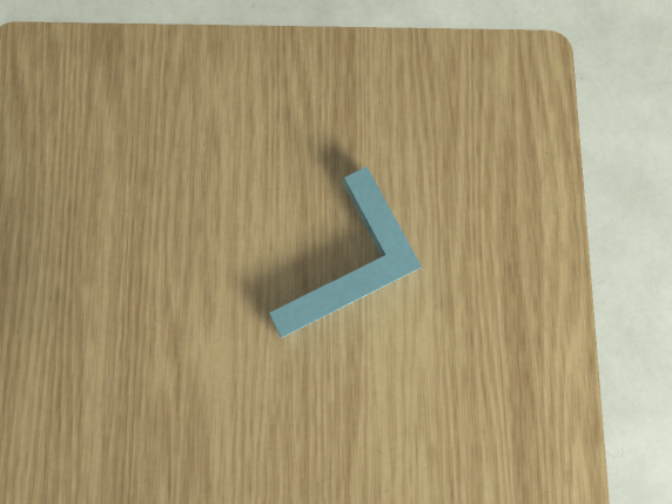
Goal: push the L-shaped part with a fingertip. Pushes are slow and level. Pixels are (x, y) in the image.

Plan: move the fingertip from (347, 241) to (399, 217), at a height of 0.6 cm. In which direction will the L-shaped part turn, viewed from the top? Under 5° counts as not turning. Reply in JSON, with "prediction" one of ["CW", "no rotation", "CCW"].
{"prediction": "CW"}
